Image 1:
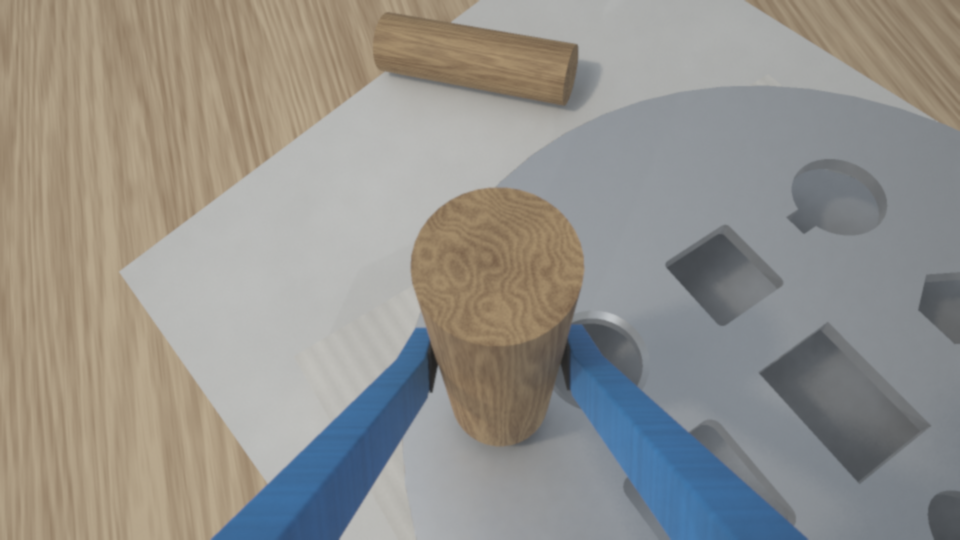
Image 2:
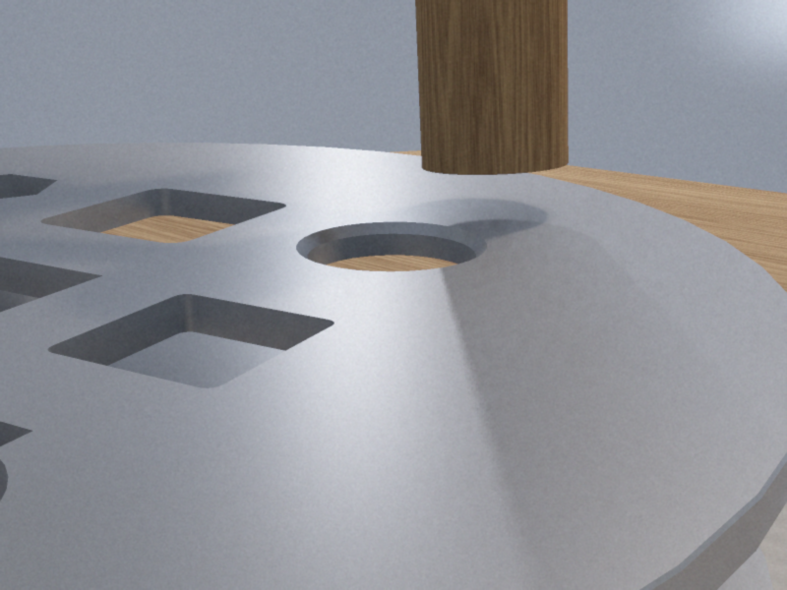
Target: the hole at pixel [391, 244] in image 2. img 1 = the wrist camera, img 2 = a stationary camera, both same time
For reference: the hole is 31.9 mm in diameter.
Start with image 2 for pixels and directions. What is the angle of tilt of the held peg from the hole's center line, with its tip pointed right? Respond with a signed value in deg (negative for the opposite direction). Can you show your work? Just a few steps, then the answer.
Tip at (494, 164)
30 mm back along its center line: (491, 17)
If it were straight, that would be at (497, 18)
The difference has a component of 6.1 px left
At about 4.94 px/mm, that's 6.1 / 4.94 = 1.2 mm
Its tail end leans asin(1.2 / 30) = 2° that way, so its tip points right
Answer: 2

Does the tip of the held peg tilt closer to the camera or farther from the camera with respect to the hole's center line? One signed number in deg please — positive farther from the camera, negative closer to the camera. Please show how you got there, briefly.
If it were straight, the held peg would be seen about 79° from end-on
It's seen about 83° from end-on
Its tail end leans 83 - 79 = 4° farther from the camera, so its tip points closer to the camera
Answer: -4

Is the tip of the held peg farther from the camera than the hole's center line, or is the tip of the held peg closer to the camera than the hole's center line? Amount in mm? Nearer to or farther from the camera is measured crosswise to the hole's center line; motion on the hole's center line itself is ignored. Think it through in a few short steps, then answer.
Image 2: tip at (494, 164), hole at (391, 244)
Image 1: tip at (499, 396), hole at (595, 359)
Let g be the gap along the axis, d the offset away from image 2's camera, and s the offset to the right in image 2
s ≈ 20.4 mm
In image 2 it looks 16.6 mm out along the axis: 0.97 g + 0.26 d - 0.01 s = 16.6
In image 1 it looks -20.4 mm out along the axis: 0.37 g - 0.92 d + 0.14 s = -20.4
Solving: g = 9.5 mm, d = 29.1 mm
Answer: 29.1 mm farther
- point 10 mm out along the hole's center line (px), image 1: (599, 348)
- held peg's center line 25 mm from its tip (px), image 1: (499, 376)
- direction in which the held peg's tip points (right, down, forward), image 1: [0.03, 0.40, 0.92]
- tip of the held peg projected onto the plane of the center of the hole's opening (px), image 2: (493, 209)
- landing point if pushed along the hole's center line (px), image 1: (500, 405)

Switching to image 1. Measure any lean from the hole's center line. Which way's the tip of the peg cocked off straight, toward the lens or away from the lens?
Away

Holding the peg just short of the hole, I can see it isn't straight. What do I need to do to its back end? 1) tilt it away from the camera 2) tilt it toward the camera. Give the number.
1

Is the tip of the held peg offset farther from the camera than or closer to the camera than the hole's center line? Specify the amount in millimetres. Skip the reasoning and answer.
21.4 mm closer

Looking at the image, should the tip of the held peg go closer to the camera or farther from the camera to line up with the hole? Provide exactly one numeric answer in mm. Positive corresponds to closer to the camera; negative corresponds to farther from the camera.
-21.4
